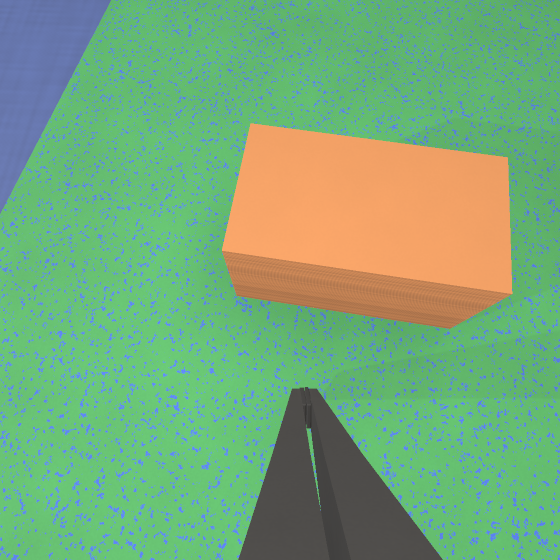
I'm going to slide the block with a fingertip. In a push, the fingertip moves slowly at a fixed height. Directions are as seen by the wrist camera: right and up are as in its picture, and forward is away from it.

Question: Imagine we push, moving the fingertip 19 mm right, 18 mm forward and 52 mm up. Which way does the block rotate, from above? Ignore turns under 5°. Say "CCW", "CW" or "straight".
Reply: straight

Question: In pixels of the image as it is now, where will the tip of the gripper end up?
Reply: (343, 268)

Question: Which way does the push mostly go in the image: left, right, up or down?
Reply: up

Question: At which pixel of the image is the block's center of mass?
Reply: (357, 234)

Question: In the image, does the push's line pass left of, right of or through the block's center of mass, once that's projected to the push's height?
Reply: Through it
